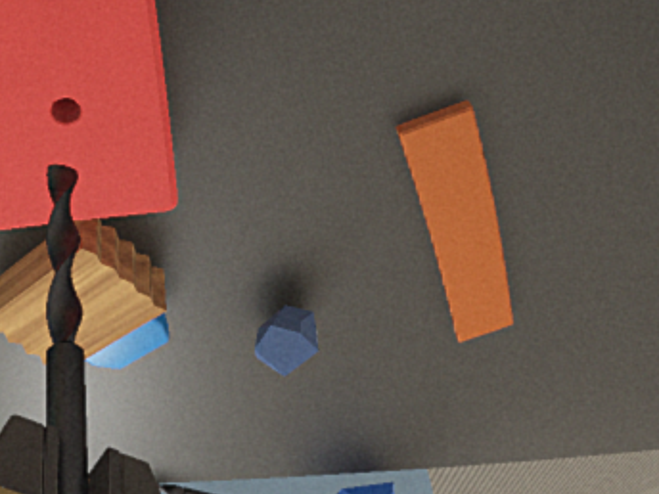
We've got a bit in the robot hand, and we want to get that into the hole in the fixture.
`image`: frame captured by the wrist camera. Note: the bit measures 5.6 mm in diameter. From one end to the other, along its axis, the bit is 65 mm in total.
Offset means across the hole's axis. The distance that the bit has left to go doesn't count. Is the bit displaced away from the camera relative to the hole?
Yes
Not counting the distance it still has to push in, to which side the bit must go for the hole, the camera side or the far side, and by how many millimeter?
To the camera side, 1.1 mm.
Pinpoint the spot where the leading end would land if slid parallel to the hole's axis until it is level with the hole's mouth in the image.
(68, 116)
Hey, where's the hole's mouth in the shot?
(65, 111)
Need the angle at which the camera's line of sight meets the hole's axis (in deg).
30°
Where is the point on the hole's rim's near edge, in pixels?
(67, 98)
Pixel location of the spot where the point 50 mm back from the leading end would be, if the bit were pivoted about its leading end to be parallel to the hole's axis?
(40, 403)
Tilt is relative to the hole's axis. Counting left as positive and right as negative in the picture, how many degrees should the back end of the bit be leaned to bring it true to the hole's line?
5°
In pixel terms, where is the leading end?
(62, 169)
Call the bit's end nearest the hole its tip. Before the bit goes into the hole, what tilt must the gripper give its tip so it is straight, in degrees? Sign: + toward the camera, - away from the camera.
-11°
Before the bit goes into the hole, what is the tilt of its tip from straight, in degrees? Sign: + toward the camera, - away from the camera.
+11°
